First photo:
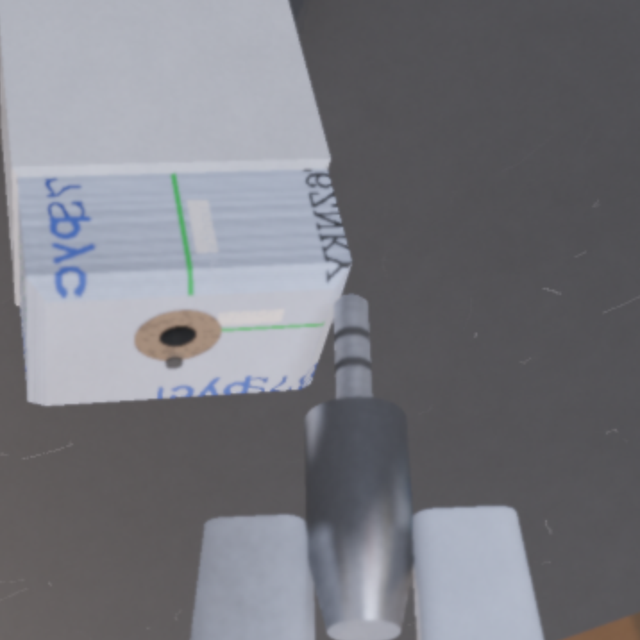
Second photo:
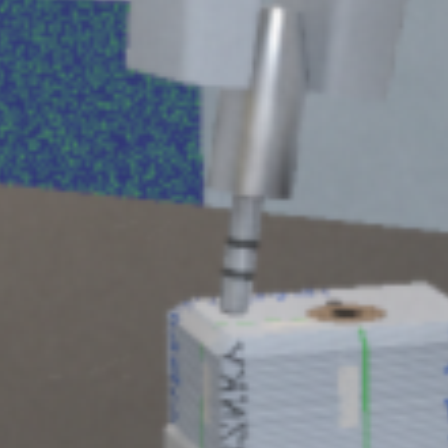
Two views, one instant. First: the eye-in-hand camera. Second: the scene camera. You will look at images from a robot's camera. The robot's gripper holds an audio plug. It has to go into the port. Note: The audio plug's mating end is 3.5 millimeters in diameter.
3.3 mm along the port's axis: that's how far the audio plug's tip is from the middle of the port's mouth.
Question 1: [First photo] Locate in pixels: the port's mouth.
(178, 336)
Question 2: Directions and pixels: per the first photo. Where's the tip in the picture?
(350, 301)
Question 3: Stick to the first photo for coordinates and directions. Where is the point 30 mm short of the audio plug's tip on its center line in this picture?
(361, 578)
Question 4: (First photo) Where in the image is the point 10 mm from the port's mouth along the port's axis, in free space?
(191, 415)
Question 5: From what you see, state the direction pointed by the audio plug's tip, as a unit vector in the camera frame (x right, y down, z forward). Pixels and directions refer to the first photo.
[0.01, -0.87, 0.50]
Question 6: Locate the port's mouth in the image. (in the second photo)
(346, 313)
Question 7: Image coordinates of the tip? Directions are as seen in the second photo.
(232, 313)
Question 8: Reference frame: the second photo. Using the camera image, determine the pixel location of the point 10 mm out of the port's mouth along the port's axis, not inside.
(345, 229)
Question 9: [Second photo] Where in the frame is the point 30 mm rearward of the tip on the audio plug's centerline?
(268, 51)
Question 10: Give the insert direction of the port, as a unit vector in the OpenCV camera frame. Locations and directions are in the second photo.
[0.03, 0.99, 0.16]
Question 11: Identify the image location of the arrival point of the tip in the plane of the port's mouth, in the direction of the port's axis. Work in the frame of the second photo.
(233, 342)
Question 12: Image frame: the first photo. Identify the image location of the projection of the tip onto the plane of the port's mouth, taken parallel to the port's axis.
(343, 275)
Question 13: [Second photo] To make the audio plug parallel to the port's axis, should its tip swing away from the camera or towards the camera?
away
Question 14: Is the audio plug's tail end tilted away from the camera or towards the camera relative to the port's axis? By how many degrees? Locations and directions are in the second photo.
away, 5 degrees
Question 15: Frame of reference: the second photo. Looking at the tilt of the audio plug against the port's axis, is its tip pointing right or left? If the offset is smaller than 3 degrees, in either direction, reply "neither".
left
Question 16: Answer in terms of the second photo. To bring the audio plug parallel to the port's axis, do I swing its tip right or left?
right
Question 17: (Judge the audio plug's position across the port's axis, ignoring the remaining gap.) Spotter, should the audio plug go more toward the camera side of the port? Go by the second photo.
No
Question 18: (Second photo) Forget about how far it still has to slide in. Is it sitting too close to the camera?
Yes
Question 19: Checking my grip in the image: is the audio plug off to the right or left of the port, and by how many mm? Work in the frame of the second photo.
Left, 13 mm
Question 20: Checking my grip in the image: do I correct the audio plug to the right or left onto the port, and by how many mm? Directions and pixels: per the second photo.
Right, 13 mm
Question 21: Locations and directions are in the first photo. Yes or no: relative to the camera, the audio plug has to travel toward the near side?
No
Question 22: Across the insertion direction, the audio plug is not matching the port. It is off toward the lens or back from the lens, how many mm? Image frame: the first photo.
Toward the lens, 5 mm.
